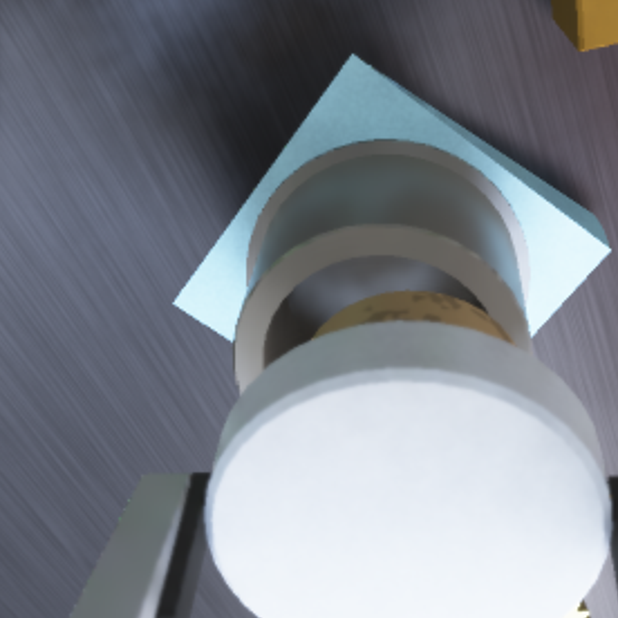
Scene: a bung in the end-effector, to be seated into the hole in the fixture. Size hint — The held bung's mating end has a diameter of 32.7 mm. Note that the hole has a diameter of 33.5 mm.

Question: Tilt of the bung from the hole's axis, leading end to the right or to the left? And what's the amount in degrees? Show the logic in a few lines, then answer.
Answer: Leading end at (412, 387)
20 mm back along its center line: (408, 487)
If it were straight, that would be at (410, 472)
The difference has a component of 0.6 px to the left
At about 8.48 px/mm, that's 0.6 / 8.48 = 0.1 mm
Its tail end leans asin(0.1 / 20) = 0° that way
So: 0°

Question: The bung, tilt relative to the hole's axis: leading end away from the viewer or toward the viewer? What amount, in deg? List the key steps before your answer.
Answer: If it were straight, the bung would be seen about 30° from end-on
It's seen about 36° from end-on
Its tail end leans 36 - 30 = 6° away from the viewer, so its leading end points toward the viewer
So: 6° toward

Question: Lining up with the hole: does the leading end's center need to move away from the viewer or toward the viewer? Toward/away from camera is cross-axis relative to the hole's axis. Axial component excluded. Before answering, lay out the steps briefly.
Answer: Leading end at (412, 387), hole at (382, 366)
Gap along the axis ≈ 8.3 mm
Pushed straight in, it lands at (412, 358)
Its miss has a component of 9.0 px toward the viewer
Scale that way ≈ 6.31 px/mm
Offset = 9.0 / 6.31 = 1.4 mm
So: Away

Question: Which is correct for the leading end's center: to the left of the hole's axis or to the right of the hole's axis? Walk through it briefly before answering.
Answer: Leading end at (412, 387), hole at (382, 366)
Gap along the axis ≈ 8.3 mm
Pushed straight in, it lands at (412, 358)
Its miss has a component of 30.1 px to the right
Scale that way ≈ 7.18 px/mm
Offset = 30.1 / 7.18 = 4.2 mm
So: Right

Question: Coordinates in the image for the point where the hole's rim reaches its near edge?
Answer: (386, 255)

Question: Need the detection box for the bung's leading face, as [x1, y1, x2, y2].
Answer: [299, 290, 525, 474]

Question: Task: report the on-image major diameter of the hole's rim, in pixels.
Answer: 239

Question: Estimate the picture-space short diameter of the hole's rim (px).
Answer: 209

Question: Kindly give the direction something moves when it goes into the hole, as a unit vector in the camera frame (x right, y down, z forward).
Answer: [0.02, -0.51, 0.86]

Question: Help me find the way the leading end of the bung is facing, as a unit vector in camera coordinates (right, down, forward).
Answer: [0.03, -0.60, 0.80]

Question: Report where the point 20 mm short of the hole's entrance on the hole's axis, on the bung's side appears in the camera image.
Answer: (376, 443)
